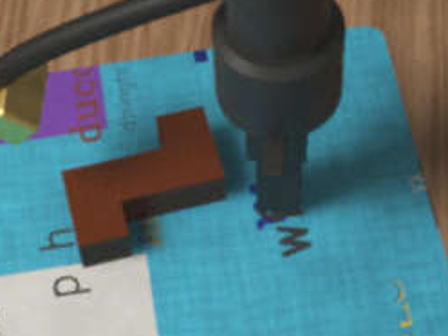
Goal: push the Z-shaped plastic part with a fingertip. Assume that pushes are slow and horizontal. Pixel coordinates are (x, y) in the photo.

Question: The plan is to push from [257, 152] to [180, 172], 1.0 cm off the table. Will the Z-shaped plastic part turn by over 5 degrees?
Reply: No

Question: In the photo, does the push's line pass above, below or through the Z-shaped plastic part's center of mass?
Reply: Through it
